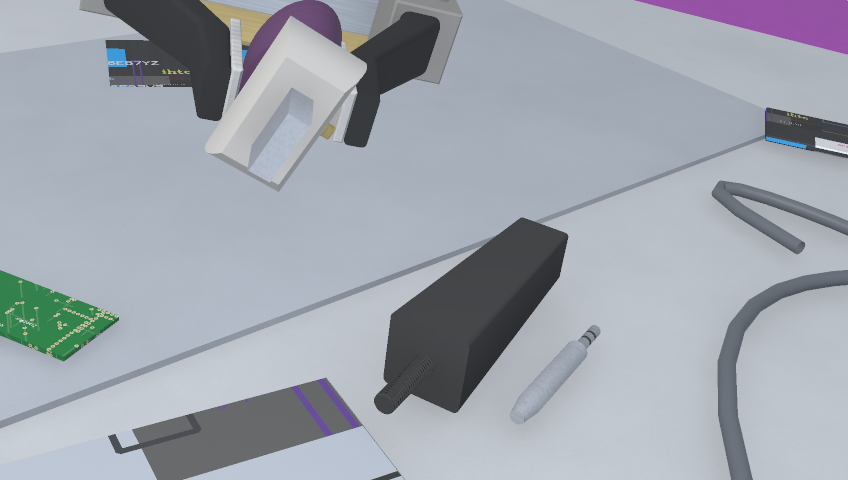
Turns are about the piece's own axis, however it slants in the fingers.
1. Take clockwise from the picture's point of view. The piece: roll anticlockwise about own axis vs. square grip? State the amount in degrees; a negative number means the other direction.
-19
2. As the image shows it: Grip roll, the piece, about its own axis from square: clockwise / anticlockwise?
clockwise
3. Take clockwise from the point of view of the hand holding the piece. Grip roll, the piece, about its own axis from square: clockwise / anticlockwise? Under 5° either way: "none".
anticlockwise
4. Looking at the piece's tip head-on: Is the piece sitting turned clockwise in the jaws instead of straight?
yes
